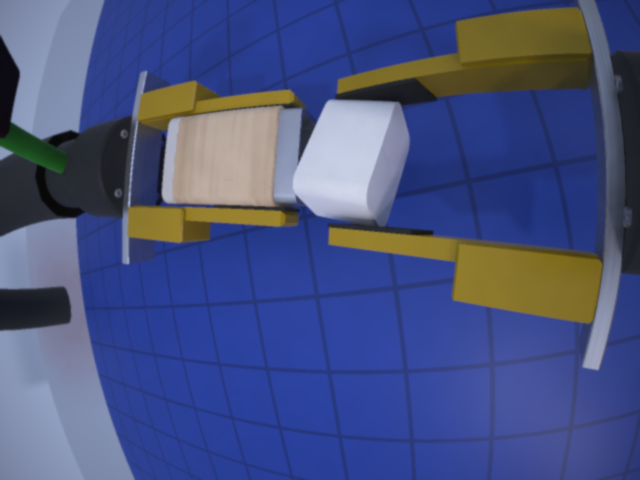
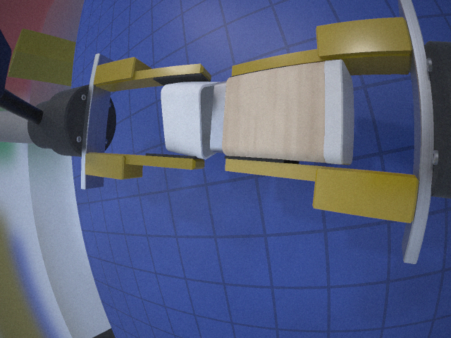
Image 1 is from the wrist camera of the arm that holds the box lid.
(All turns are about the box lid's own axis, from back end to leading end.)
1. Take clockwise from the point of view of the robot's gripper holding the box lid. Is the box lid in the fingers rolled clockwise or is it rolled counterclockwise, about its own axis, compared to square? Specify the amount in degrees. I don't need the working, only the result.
22° clockwise
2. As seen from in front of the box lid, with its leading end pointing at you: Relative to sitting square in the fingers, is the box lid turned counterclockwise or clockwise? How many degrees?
22° counterclockwise
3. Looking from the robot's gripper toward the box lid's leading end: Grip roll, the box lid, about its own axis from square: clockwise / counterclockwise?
Clockwise
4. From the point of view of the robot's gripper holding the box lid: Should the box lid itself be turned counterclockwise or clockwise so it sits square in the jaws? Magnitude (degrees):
22° counterclockwise
